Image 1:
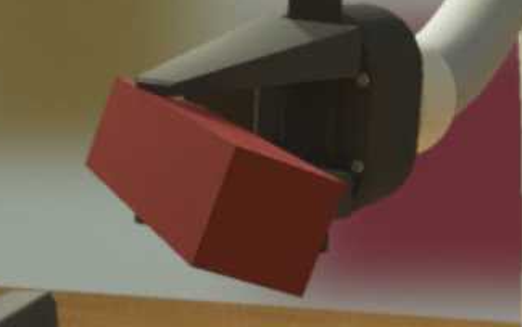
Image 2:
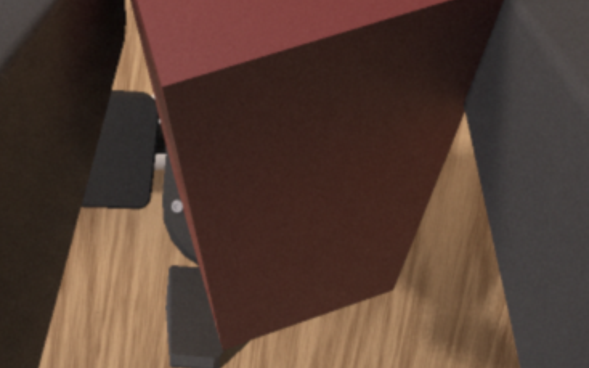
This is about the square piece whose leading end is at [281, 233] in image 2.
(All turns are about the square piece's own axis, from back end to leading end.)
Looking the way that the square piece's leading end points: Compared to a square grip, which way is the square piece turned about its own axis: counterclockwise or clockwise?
Counterclockwise

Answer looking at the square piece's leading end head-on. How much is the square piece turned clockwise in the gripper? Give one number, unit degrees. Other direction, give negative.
19

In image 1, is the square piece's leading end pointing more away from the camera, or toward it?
Toward

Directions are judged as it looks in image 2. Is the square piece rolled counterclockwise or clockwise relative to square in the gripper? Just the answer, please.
Counterclockwise
